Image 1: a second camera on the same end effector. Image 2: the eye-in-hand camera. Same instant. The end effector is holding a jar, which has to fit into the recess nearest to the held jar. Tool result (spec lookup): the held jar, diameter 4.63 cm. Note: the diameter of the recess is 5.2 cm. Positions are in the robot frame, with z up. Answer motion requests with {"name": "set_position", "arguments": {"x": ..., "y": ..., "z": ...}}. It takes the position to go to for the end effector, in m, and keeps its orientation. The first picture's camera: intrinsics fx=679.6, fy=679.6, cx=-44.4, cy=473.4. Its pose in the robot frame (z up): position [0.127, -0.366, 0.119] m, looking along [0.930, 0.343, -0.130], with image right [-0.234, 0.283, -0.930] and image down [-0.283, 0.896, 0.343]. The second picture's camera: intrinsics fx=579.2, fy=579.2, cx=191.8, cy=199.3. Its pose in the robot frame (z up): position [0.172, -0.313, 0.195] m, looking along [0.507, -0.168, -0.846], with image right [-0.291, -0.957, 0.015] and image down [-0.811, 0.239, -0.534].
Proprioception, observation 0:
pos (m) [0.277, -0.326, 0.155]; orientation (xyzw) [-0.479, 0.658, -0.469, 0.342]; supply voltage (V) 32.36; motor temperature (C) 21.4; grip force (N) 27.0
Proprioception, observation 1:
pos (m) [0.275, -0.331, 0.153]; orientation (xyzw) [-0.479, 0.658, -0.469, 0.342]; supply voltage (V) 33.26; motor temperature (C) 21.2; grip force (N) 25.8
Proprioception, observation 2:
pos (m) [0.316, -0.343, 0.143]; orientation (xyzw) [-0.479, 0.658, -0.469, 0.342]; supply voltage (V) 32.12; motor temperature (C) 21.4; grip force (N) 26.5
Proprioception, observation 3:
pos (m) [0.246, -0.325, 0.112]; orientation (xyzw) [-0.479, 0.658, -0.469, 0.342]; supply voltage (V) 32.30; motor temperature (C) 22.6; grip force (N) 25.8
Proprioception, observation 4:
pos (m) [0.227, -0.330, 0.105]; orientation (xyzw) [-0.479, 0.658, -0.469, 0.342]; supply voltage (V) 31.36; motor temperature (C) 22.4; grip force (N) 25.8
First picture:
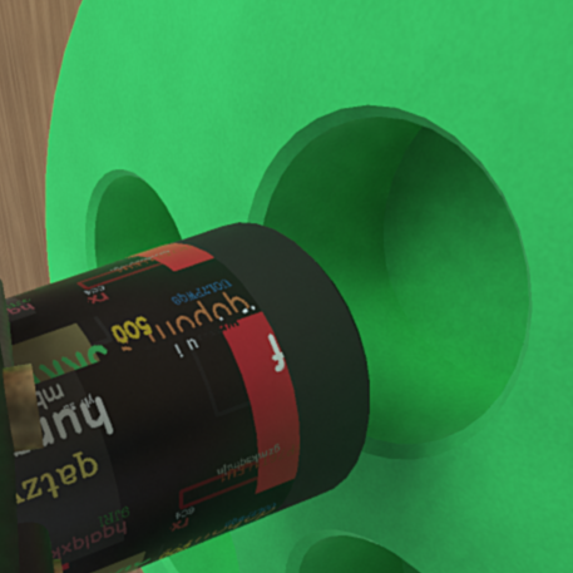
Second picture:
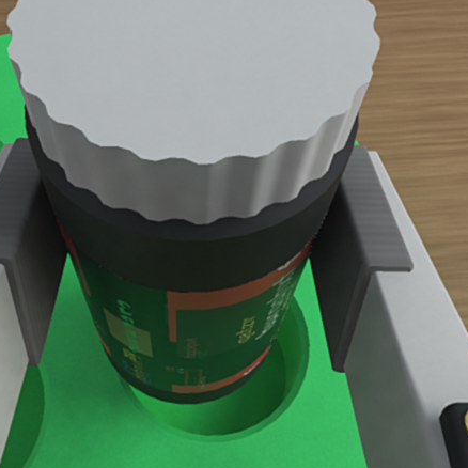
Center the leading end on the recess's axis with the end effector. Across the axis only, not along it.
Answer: {"name": "set_position", "arguments": {"x": 0.224, "y": -0.336, "z": 0.105}}
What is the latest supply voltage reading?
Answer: 31.36 V
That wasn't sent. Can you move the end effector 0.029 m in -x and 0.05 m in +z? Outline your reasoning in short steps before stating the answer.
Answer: Now at [0.227, -0.330, 0.105]
Move by [-0.029, 0.000, 0.050]
x: 0.227 - 0.029 = 0.198
y: -0.330 + 0.000 = -0.330
z: 0.105 + 0.050 = 0.155
Answer: {"name": "set_position", "arguments": {"x": 0.198, "y": -0.330, "z": 0.155}}
